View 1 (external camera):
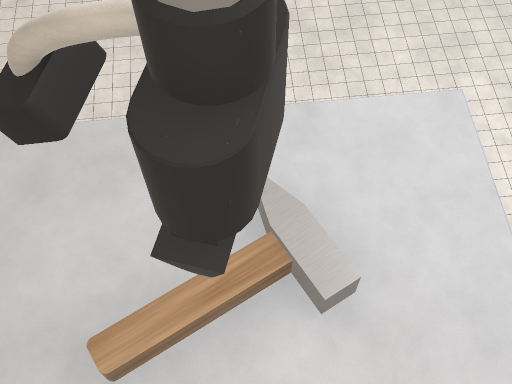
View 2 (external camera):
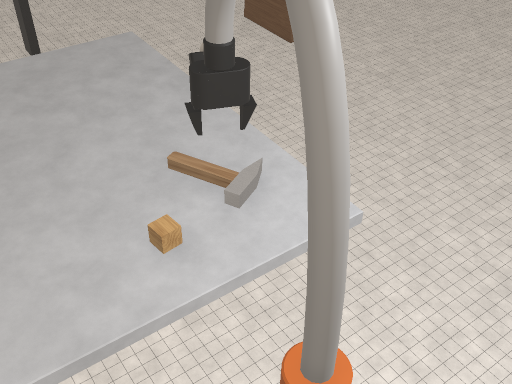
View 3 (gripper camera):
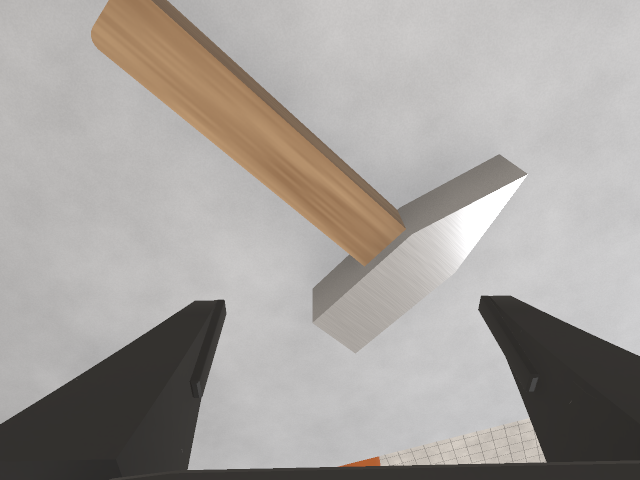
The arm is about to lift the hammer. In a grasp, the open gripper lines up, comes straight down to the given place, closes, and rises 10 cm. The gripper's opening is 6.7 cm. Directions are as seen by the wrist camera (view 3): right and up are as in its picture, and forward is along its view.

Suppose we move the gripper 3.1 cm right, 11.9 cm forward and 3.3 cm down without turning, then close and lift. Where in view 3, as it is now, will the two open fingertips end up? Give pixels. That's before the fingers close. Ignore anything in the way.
(330, 332) and (452, 330)

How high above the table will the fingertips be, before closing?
1.5 cm

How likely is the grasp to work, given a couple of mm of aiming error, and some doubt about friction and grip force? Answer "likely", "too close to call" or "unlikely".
unlikely

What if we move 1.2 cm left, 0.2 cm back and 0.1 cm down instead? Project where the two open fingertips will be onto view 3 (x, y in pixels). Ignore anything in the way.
(177, 310) and (435, 306)

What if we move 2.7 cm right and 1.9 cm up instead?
(327, 234) and (579, 230)

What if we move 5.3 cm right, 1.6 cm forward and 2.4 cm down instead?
(412, 378) and (631, 374)

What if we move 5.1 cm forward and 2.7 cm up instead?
(255, 214) and (429, 212)

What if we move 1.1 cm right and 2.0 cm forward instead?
(276, 296) and (490, 292)

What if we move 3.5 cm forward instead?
(248, 290) and (440, 287)

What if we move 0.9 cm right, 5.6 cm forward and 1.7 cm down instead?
(280, 327) and (448, 324)

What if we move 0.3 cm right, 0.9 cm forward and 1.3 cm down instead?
(244, 348) and (478, 343)
